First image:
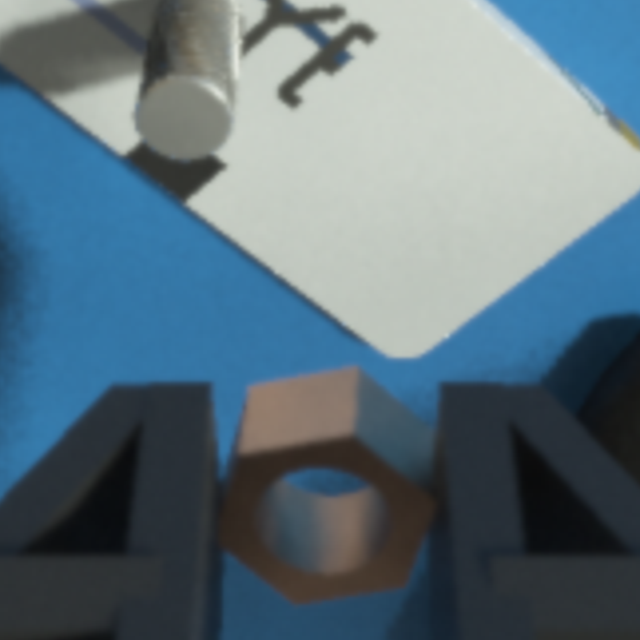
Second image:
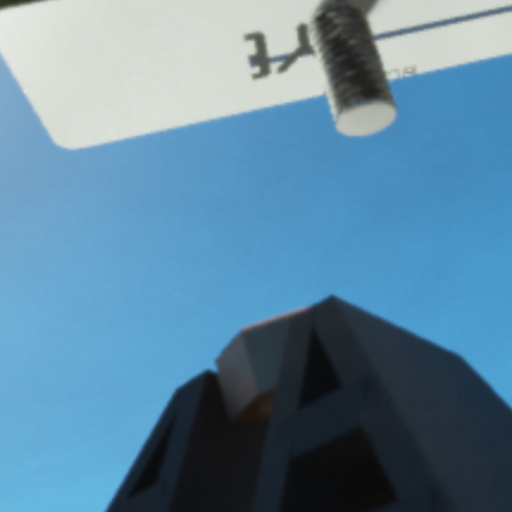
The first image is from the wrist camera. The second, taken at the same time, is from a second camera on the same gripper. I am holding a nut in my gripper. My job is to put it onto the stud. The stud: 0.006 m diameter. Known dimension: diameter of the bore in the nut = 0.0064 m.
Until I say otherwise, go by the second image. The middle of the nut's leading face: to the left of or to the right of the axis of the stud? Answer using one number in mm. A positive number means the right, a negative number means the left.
-12
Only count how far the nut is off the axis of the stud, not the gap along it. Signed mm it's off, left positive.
12 mm
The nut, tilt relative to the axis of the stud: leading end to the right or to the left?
left
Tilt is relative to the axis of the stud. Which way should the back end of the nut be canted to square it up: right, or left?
It should be canted left.
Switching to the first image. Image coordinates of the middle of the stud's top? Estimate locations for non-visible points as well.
[183, 121]
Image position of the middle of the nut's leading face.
[329, 446]
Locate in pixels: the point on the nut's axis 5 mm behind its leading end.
[323, 520]
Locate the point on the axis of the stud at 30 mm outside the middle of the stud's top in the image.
[123, 540]
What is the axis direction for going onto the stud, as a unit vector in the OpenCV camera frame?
[0.00, -0.46, 0.89]
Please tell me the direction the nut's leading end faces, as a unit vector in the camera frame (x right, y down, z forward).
[0.06, -0.39, 0.92]
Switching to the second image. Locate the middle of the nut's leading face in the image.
[280, 334]
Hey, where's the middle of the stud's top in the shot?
[367, 120]
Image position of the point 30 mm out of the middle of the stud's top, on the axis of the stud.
[470, 465]
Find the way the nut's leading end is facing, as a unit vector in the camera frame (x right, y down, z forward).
[-0.31, -0.79, 0.53]
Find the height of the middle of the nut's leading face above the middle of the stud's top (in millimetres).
17
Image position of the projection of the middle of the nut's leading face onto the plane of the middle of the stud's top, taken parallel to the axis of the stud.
[242, 149]
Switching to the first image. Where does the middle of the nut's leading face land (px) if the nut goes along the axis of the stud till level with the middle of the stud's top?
[329, 231]
